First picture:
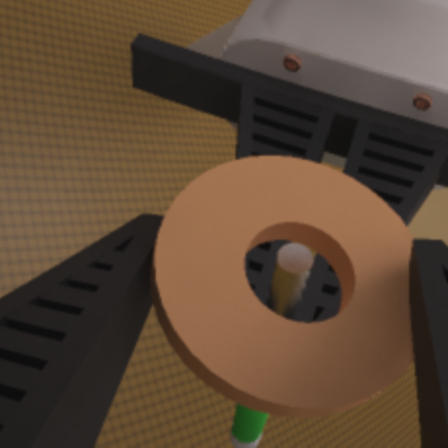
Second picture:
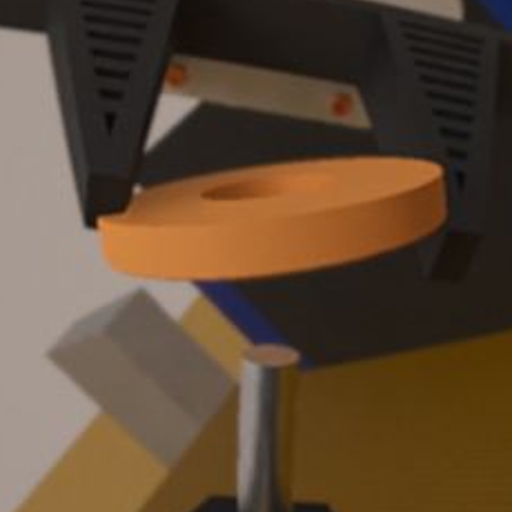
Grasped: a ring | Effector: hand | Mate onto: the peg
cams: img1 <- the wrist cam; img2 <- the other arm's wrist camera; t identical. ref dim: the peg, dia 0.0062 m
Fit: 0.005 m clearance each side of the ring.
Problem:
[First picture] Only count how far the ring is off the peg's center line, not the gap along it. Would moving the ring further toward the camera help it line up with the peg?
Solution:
No
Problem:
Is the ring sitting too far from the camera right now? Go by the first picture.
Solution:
No
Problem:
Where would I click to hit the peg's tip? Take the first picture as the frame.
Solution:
(295, 258)
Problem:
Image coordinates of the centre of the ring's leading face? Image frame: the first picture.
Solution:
(289, 286)
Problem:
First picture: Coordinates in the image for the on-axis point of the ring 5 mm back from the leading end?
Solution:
(300, 271)
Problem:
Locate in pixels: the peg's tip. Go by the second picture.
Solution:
(270, 355)
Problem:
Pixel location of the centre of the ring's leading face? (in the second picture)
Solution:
(274, 230)
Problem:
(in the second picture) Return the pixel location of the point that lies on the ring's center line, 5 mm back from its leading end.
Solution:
(268, 189)
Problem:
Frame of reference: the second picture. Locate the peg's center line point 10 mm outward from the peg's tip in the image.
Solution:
(274, 264)
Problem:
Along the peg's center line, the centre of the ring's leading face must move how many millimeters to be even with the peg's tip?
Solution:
11.1 mm
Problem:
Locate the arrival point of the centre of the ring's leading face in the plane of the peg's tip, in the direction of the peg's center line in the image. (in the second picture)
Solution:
(270, 319)
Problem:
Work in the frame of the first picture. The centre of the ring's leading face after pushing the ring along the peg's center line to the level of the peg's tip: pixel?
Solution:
(280, 318)
